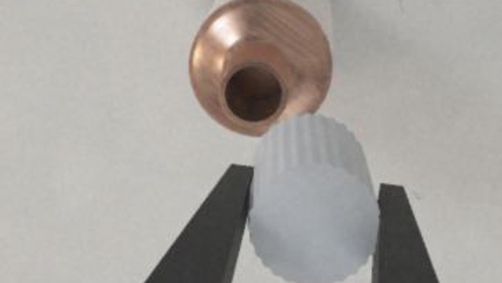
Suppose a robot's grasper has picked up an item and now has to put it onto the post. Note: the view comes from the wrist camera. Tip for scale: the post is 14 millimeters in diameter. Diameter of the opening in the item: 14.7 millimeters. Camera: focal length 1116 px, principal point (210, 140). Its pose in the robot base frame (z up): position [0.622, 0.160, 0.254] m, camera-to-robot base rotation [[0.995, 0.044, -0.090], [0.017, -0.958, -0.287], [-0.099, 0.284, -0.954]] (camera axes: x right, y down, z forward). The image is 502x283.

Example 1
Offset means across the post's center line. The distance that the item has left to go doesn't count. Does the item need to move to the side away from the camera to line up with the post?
No
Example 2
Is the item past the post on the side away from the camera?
Yes
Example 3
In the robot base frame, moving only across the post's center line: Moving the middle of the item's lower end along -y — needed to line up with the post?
No
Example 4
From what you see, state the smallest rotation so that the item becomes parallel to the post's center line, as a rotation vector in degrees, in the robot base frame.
[0, -3, 0]
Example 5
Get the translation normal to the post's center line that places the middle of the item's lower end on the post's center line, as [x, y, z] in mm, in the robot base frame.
[-11.7, 6.1, 0.0]
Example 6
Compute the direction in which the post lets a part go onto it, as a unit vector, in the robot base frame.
[0.00, 0.00, -1.00]
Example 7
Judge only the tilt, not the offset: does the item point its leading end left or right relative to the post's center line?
Left
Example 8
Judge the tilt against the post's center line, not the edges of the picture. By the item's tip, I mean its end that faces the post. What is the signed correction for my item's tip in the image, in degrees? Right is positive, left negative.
3°
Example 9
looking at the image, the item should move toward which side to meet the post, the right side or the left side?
the left side
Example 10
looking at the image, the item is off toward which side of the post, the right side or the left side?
the right side
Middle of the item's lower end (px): (308, 168)
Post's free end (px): (253, 94)
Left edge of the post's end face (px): (218, 89)
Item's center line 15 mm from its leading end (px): (311, 197)
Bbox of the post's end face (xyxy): [218, 60, 288, 128]
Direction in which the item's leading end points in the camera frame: [0.05, -0.29, 0.96]
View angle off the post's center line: 15°
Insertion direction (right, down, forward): [0.10, -0.28, 0.95]
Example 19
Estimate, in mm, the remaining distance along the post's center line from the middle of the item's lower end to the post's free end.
Unclear from nearly end-on: roughly 23 to 47 mm. A side view would settle it.
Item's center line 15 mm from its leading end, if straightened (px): (307, 197)
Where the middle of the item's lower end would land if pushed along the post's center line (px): (310, 126)
